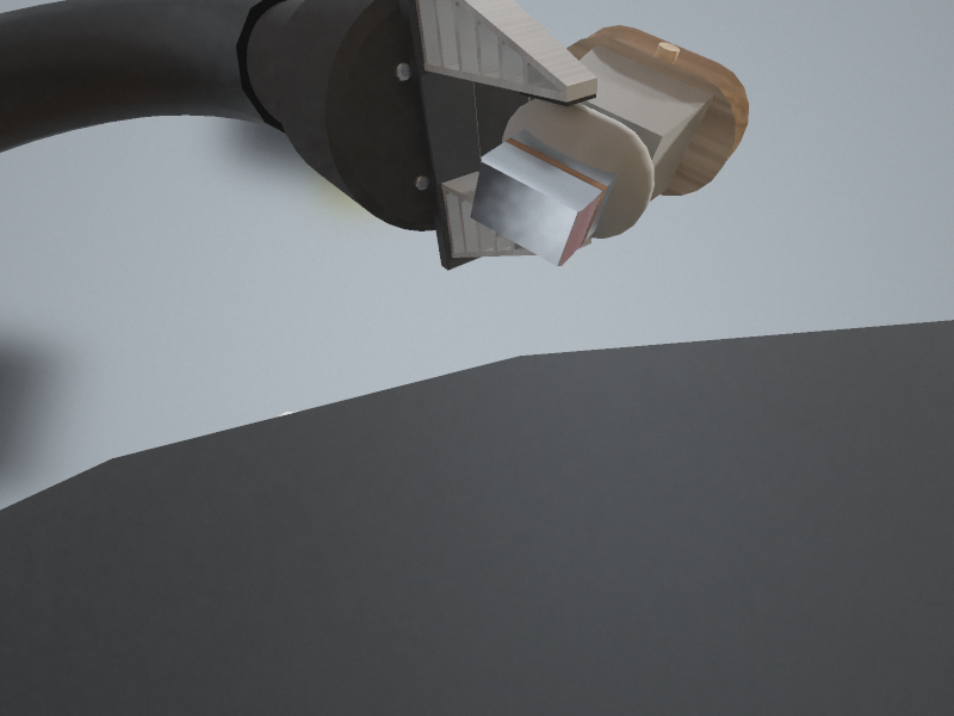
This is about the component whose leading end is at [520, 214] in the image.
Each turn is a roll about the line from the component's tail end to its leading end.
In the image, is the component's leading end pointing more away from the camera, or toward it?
Toward
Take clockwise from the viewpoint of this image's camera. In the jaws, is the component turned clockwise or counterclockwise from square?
Clockwise
